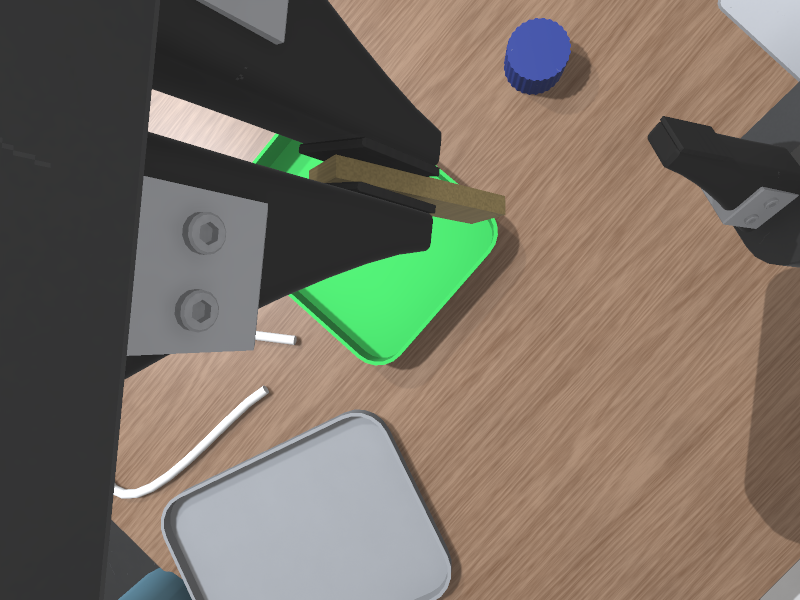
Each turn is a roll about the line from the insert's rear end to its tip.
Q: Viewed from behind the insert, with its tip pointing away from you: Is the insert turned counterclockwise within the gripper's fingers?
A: yes
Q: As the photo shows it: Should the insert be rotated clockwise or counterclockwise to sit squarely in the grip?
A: clockwise
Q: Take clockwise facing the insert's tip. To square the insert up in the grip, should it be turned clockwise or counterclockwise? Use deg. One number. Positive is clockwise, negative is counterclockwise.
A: -8.9
